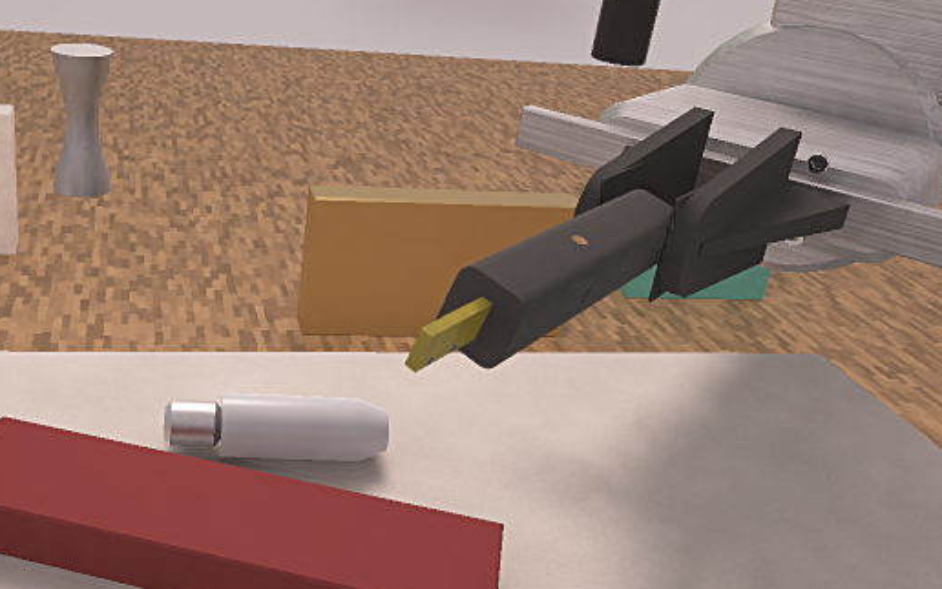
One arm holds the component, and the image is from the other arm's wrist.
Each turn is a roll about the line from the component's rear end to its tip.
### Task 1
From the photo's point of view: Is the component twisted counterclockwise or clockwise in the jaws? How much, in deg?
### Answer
clockwise, 15°
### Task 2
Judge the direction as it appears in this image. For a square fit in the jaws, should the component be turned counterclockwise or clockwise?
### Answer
counterclockwise
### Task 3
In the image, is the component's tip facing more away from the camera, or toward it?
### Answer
toward
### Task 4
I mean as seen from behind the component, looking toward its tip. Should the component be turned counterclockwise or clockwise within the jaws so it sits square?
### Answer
clockwise
